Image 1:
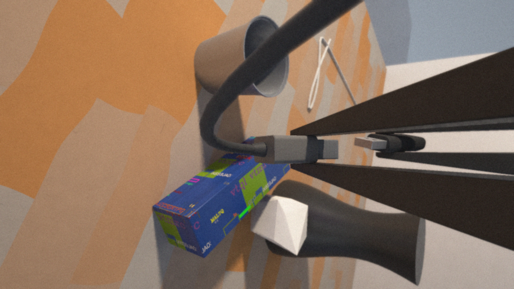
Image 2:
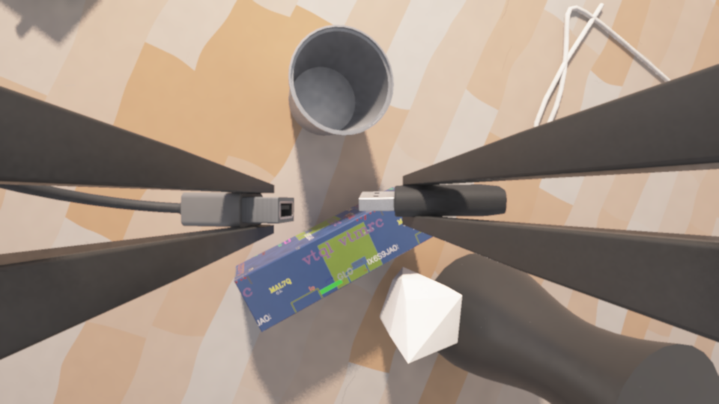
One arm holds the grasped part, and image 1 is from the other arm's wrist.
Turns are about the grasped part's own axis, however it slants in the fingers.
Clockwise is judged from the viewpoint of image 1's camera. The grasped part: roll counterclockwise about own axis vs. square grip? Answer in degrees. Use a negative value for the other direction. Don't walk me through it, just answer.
-12
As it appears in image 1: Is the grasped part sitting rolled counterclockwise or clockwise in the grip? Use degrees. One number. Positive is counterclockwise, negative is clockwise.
-12
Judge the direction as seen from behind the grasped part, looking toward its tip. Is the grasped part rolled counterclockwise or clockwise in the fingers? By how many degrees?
12 deg counterclockwise
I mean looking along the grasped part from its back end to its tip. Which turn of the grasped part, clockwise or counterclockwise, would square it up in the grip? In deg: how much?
12 deg clockwise
